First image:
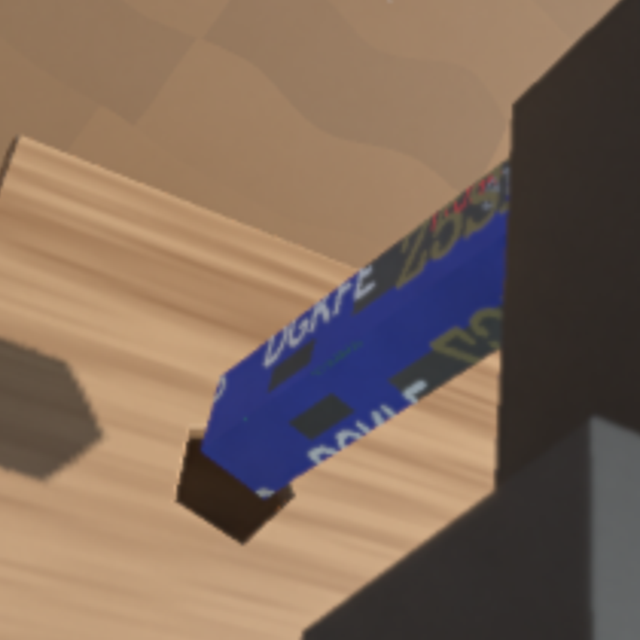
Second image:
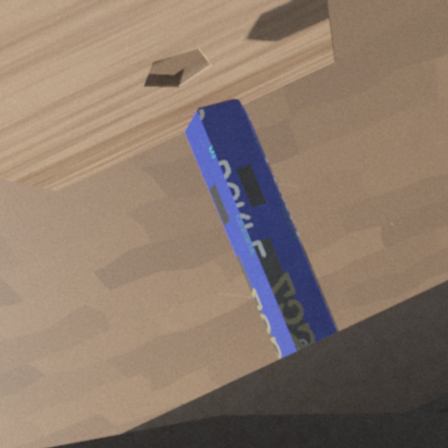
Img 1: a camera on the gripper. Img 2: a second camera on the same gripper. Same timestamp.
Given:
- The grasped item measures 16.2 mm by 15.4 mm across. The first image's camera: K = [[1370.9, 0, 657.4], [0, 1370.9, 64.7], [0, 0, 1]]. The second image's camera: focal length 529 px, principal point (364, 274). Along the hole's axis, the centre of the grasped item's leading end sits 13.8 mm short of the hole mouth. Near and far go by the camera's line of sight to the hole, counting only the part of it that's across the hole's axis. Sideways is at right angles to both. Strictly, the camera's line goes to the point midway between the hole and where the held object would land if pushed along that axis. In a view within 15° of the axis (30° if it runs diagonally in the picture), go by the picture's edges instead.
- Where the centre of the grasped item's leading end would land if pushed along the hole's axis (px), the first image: (204, 478)
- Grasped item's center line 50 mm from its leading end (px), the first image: (491, 270)
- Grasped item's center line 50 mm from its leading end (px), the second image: (295, 305)
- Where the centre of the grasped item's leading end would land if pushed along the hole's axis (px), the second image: (190, 61)
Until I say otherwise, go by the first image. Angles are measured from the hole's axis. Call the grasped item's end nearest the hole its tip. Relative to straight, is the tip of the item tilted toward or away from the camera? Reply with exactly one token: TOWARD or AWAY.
AWAY
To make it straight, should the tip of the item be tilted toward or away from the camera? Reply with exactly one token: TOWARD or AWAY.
TOWARD
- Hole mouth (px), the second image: (178, 70)
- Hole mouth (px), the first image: (233, 477)
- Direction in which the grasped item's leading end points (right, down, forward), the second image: [-0.39, -0.92, 0.03]
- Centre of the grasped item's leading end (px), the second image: (215, 114)
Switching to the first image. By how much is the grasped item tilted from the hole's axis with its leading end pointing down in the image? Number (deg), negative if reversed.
-4
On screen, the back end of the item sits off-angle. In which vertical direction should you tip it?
Up
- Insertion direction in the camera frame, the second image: [-0.42, -0.91, -0.03]
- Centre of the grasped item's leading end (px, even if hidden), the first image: (255, 434)
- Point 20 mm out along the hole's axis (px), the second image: (213, 145)
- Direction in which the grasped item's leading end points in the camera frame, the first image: [-0.67, 0.50, 0.56]
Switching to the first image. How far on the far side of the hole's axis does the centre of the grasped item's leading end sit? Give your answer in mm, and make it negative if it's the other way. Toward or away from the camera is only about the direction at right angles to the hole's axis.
-3.3
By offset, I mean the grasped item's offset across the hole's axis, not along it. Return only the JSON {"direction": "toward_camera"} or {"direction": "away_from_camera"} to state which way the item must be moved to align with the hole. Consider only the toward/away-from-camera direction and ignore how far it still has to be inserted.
{"direction": "away_from_camera"}
